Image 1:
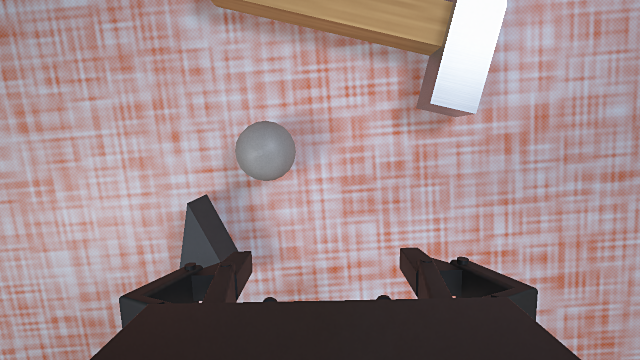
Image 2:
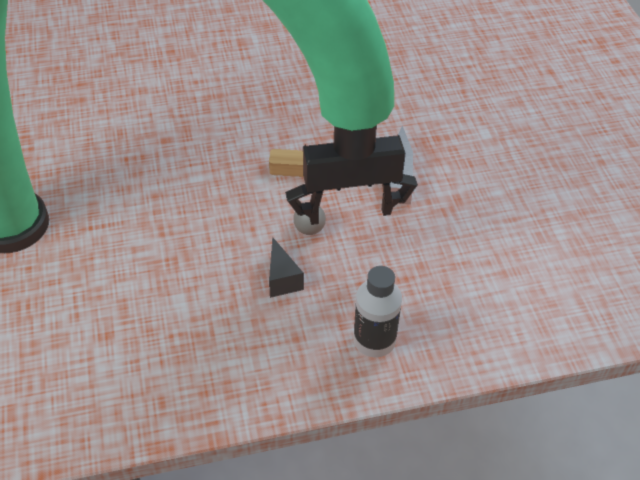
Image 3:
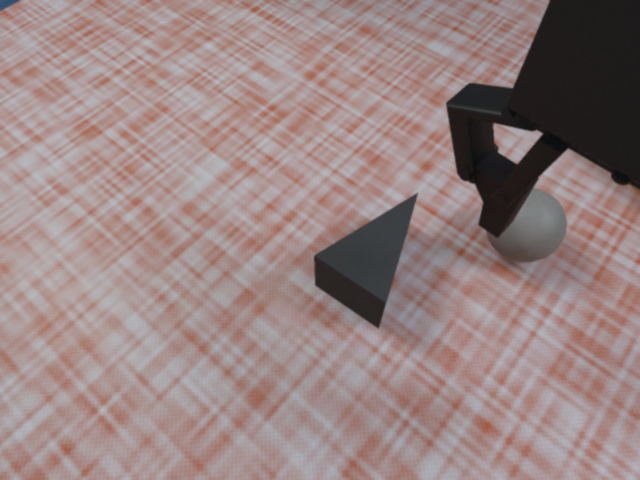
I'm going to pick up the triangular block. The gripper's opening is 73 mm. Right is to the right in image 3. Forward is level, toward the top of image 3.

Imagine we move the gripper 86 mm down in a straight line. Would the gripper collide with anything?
Yes.
